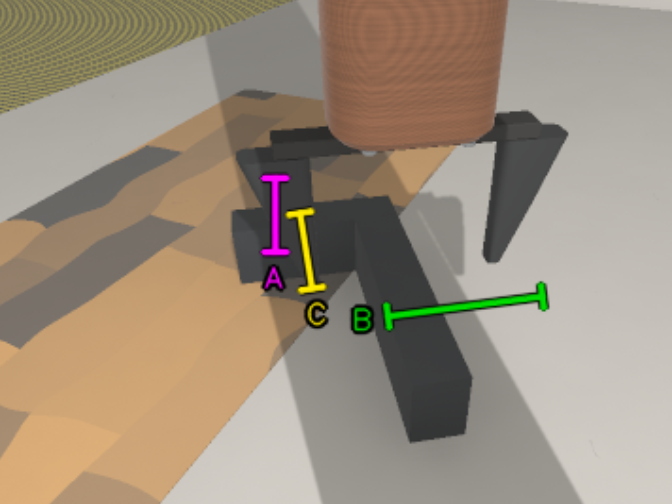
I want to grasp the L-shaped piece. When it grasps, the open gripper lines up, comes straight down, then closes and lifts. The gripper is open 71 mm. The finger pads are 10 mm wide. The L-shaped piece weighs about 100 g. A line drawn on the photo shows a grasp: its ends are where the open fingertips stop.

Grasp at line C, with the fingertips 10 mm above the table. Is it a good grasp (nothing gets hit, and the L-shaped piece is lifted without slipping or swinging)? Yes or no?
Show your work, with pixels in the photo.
Open fingertips: (300, 213) and (312, 288)
Way in: clear.
The fingers overlap it by 18 mm from their tips.
Width at the pads: 20 mm
Once gripped, the pads press on it head-on.
Weight: about 100 g
Center of mass: (363, 280), 46 mm horizontally from the middle of where it's gripped
The pads can hold that.
Answer: Yes
